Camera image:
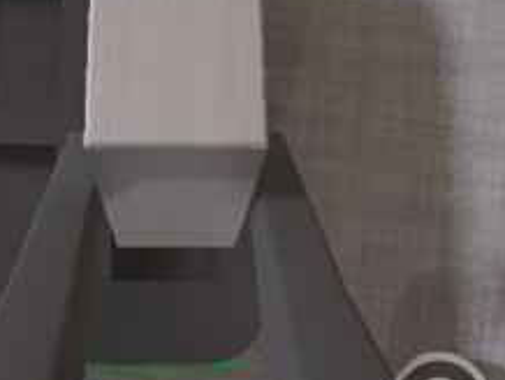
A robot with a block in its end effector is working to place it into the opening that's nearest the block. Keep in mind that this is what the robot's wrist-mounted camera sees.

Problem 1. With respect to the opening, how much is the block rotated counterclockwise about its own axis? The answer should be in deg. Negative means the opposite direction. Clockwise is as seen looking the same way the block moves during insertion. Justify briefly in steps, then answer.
Across its tip, its midline runs from (121, 190) to (230, 190)
Matched to the opening, that would run from (121, 190) to (230, 190)
So it's rolled about 0°
Answer: 0
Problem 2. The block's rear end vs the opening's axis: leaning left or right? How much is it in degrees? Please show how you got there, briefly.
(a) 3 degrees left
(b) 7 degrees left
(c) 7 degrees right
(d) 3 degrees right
Tip at (176, 190)
50 mm back along its center line: (176, 90)
If it were straight, that would be at (223, 112)
The difference has a component of 47.1 px left
At about 7.82 px/mm, that's 47.1 / 7.82 = 6.0 mm
Its rear end leans asin(6.0 / 50) = 7° that way, so its tip points right
Answer: b
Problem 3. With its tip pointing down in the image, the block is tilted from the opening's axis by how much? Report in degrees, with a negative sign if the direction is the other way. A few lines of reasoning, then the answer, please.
Tip at (176, 190)
50 mm back along its center line: (176, 90)
If it were straight, that would be at (223, 112)
The difference has a component of 21.2 px up in the image
At about 7.53 px/mm, that's 21.2 / 7.53 = 2.8 mm
Its rear end leans asin(2.8 / 50) = 3° that way, so its tip points down in the image
Answer: 3
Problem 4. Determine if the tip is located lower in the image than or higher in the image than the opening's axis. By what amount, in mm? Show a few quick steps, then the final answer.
Tip at (176, 190), opening at (167, 225)
Gap along the axis ≈ 24.0 mm
Pushed straight in, it lands at (162, 213)
Its miss has a component of 11.7 px up in the image
Scale that way ≈ 4.72 px/mm
Offset = 11.7 / 4.72 = 2.5 mm
Answer: 2.5 mm higher
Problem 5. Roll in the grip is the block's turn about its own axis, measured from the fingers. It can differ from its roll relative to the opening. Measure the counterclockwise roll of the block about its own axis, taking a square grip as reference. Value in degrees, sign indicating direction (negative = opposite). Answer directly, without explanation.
0
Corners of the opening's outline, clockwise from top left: (112, 168), (222, 172), (223, 282), (110, 280)
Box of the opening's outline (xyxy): [110, 168, 223, 282]
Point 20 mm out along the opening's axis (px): (179, 208)
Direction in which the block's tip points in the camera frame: [0.00, 0.27, 0.96]
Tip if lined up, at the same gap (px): (182, 204)
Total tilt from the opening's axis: 8 degrees
